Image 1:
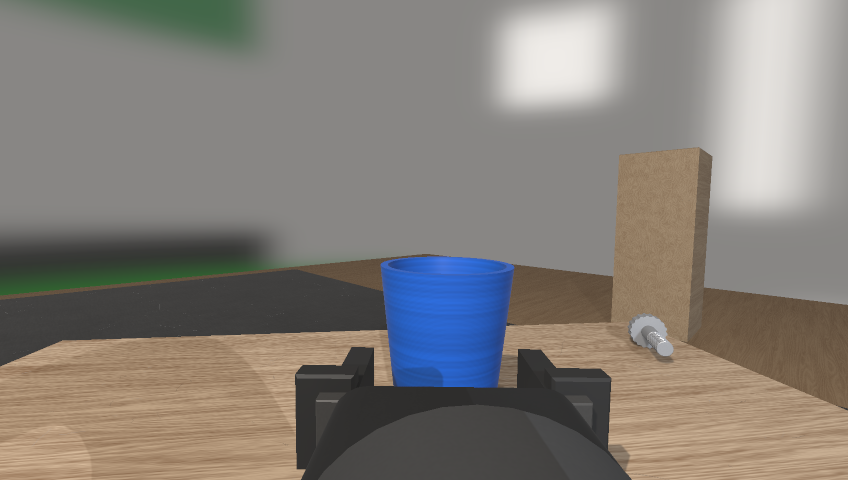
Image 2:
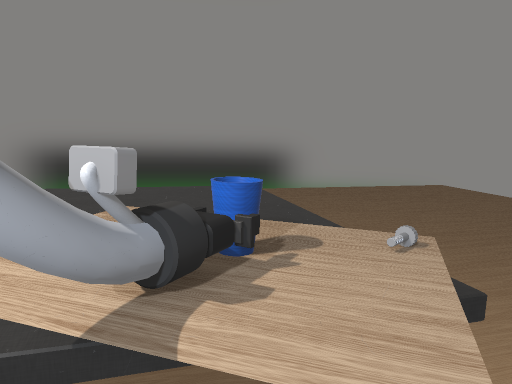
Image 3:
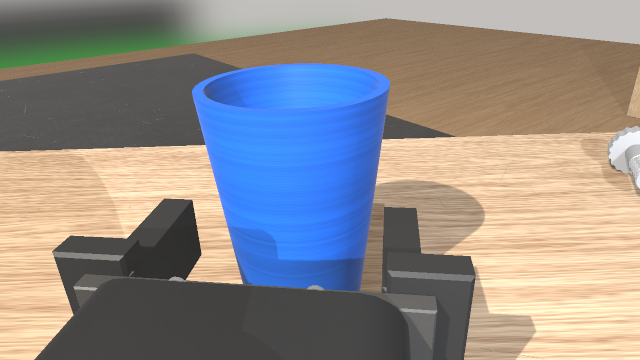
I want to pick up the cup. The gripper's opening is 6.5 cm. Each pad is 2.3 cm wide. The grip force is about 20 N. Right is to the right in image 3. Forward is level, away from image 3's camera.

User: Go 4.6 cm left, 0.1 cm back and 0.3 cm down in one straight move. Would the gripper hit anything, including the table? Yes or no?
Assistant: Yes
